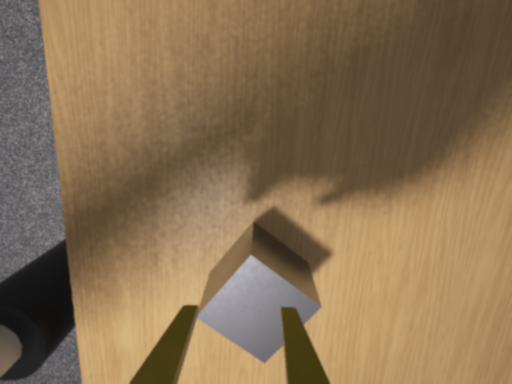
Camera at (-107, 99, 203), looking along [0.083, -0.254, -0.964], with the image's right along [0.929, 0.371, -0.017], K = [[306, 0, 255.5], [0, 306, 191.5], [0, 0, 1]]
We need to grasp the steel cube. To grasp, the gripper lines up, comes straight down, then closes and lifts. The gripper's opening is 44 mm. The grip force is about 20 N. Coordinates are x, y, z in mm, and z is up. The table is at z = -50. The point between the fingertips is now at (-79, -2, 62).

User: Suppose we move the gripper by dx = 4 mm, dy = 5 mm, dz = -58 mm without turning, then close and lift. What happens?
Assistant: It slips out as the fingers close.

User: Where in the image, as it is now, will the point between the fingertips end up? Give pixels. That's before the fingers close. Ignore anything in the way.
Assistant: (252, 254)

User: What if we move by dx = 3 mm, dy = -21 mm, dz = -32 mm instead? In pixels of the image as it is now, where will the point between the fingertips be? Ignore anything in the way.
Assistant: (234, 305)

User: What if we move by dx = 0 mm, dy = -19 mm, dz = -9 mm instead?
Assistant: (228, 326)

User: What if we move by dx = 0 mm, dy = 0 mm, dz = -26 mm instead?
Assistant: (242, 282)

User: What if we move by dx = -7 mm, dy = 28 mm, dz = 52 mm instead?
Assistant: (238, 332)
